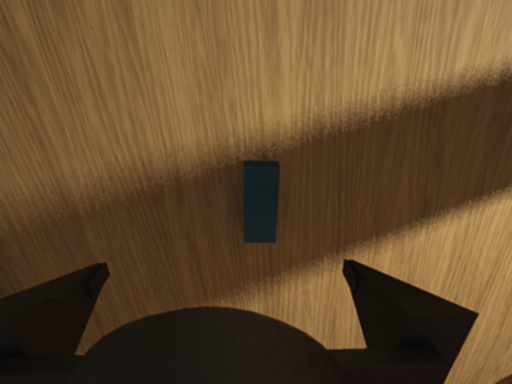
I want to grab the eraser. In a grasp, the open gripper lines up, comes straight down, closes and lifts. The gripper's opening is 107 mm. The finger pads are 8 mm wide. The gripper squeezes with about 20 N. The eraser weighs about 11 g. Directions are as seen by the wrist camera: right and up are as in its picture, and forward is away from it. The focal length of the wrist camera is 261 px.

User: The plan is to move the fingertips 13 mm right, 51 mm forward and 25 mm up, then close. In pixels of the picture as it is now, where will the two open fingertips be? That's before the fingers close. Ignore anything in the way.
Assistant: (173, 207) and (337, 205)

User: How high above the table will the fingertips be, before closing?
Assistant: 6 mm

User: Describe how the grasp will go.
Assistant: It's held firmly, and lifts cleanly.

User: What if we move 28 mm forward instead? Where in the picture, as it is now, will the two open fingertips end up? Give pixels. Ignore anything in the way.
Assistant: (137, 253) and (326, 251)

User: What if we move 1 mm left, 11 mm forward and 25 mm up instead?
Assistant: (119, 211) and (334, 209)

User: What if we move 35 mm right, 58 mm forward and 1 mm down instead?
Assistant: (208, 244) and (365, 242)

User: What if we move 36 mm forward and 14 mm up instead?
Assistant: (143, 227) and (322, 225)

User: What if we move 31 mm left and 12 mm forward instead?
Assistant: (59, 261) and (274, 258)
